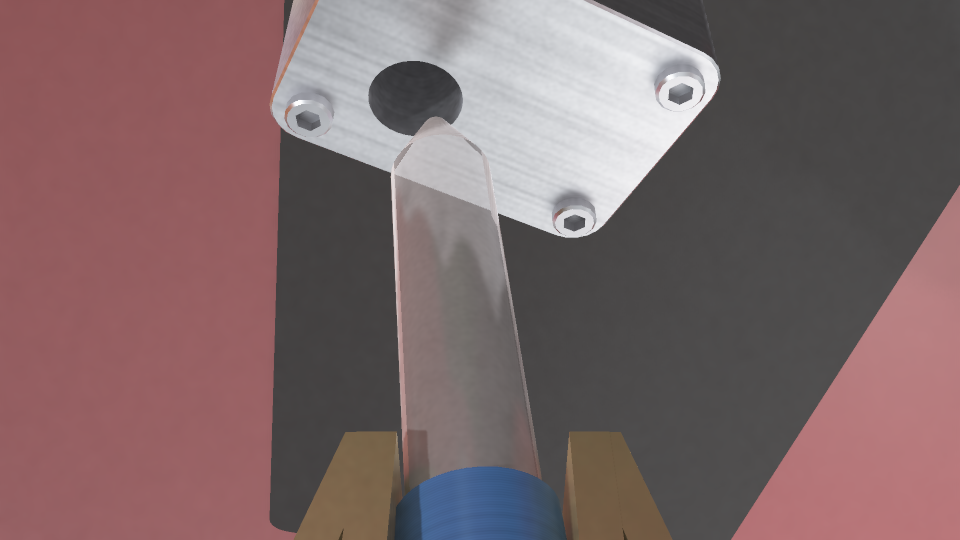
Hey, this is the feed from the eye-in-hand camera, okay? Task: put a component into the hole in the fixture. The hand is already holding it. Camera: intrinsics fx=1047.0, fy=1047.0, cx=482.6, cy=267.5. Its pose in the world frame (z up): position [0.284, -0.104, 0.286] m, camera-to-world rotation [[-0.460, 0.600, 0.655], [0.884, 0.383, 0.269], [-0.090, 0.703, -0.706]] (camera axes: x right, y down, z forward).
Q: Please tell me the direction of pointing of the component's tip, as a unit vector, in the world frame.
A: [0.14, -0.13, -0.98]
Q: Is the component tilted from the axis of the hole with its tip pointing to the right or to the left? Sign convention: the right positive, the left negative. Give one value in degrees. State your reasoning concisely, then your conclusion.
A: Tip at (435, 126)
50 mm back along its center line: (467, 428)
If it were straight, that would be at (415, 465)
The difference has a component of 47.1 px to the right
At about 10.72 px/mm, that's 47.1 / 10.72 = 4.4 mm
Its rear end leans asin(4.4 / 50) = 5° that way, so its tip points to the left
Final answer: -5
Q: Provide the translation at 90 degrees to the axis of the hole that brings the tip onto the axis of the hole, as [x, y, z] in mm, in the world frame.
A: [3.1, -1.8, 0.2]
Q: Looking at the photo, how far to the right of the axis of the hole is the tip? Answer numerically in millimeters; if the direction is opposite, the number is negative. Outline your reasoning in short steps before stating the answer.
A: Tip at (435, 126), hole at (415, 99)
Gap along the axis ≈ 7.9 mm
Pushed straight in, it lands at (437, 88)
Its miss has a component of 21.4 px to the right
Scale that way ≈ 7.53 px/mm
Offset = 21.4 / 7.53 = 2.8 mm
Final answer: 2.8
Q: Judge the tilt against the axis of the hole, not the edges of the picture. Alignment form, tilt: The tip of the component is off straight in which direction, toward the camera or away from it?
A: The tip is off straight by 7° away from the camera.
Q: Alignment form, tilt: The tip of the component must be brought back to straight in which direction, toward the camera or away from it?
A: The tip must be brought back 7° toward the camera.
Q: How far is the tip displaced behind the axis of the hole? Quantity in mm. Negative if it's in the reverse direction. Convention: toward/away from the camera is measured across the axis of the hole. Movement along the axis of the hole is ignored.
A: -2.2
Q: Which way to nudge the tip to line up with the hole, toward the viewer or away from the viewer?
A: Away
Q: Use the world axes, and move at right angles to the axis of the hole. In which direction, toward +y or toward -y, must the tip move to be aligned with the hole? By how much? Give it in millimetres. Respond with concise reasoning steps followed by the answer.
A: Move to the right ≈ -2.8 mm, along [-0.37, 0.92, -0.09]
Move away from the viewer ≈ 2.2 mm, along [0.93, 0.37, -0.03]
y: -2.8 × 0.92 + 2.2 × 0.37 = -1.8 mm
Final answer: -y, 1.8 mm
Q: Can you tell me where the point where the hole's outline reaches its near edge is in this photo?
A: (417, 61)
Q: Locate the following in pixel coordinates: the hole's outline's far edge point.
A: (413, 135)
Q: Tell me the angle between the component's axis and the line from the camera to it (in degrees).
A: 33°
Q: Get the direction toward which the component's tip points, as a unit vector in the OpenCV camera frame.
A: [-0.09, -0.65, 0.75]
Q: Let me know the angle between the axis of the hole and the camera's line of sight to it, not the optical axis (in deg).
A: 38°
